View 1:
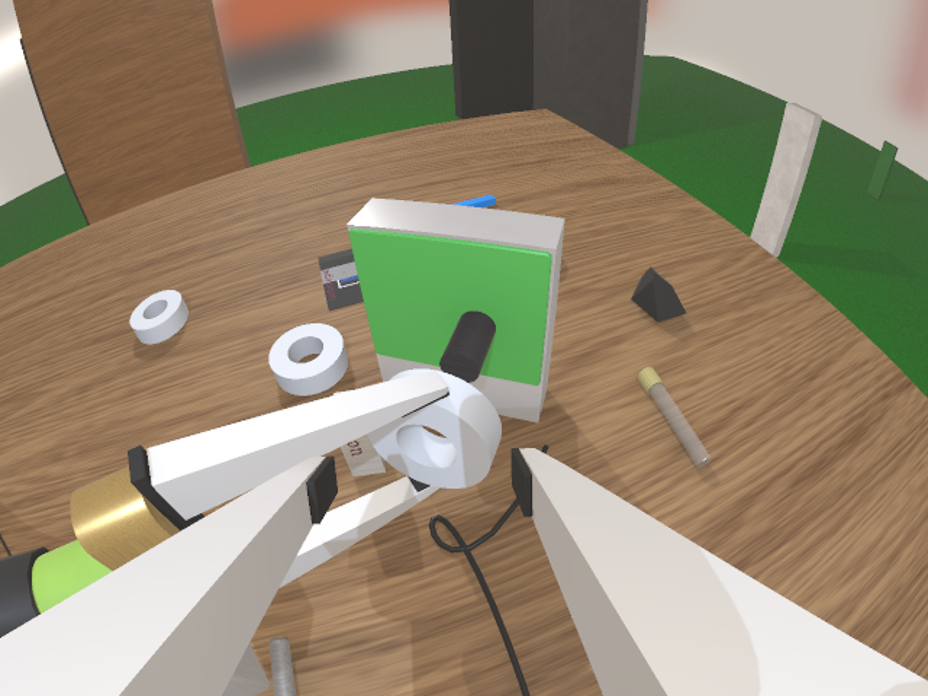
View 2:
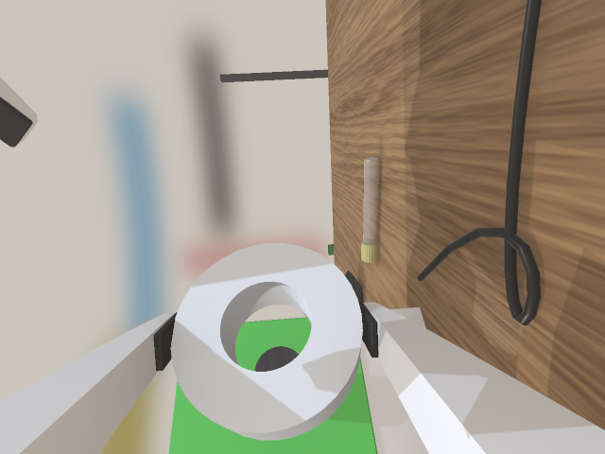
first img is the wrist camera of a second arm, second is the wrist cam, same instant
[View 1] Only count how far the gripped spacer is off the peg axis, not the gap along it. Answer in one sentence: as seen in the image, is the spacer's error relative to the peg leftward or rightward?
Its error is rightward.

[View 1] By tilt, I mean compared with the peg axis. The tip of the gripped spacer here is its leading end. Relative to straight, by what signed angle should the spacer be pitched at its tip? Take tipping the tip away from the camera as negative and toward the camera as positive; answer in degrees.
+5°

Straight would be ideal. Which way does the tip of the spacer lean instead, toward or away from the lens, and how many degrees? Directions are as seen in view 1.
Away from the lens, 5°

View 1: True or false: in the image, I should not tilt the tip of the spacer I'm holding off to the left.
False

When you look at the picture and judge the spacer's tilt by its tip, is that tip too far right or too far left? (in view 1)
The tip is too far right.
